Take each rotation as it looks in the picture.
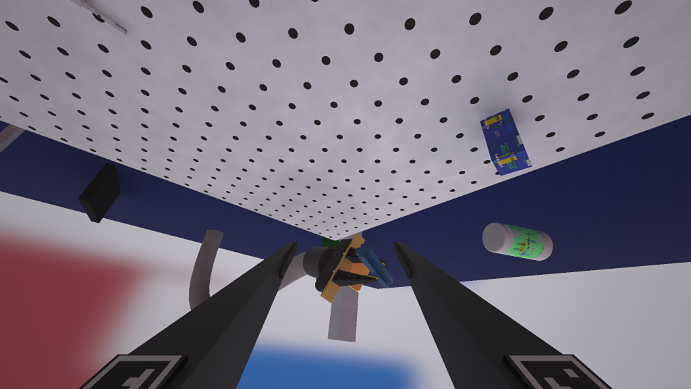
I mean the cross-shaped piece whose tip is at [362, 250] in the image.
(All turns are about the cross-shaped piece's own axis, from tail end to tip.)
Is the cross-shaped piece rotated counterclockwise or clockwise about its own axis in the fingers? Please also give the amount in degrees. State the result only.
Counterclockwise, 18°
